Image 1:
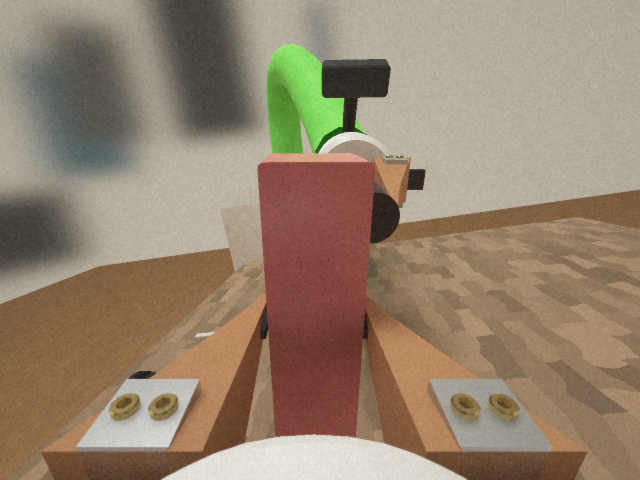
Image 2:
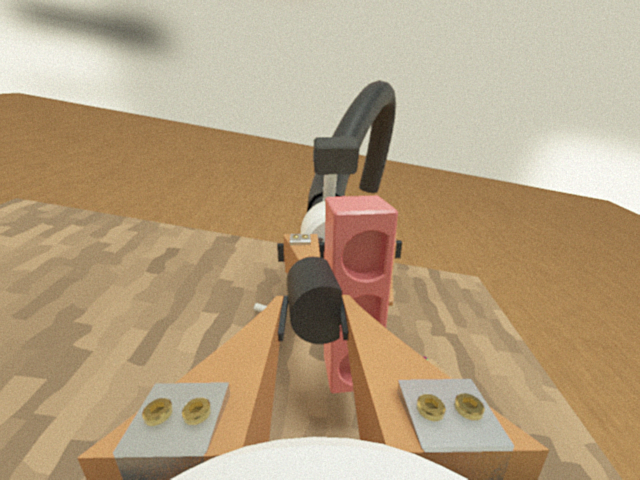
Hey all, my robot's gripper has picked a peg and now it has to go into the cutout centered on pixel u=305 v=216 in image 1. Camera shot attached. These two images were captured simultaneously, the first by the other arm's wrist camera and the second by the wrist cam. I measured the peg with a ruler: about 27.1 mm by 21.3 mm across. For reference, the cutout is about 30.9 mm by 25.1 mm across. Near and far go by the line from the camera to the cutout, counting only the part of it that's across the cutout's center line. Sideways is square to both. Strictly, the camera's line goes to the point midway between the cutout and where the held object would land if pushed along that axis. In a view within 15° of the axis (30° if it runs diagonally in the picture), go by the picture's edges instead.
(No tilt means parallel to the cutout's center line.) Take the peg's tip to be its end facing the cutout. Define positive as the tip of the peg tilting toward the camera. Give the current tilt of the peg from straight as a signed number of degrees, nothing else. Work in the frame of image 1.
-5

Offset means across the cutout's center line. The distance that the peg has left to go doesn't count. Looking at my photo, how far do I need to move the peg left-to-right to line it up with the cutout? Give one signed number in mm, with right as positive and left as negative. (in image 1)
-28.0 mm

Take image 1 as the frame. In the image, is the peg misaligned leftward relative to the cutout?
No

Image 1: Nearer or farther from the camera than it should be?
farther

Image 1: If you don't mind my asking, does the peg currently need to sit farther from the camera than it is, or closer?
closer
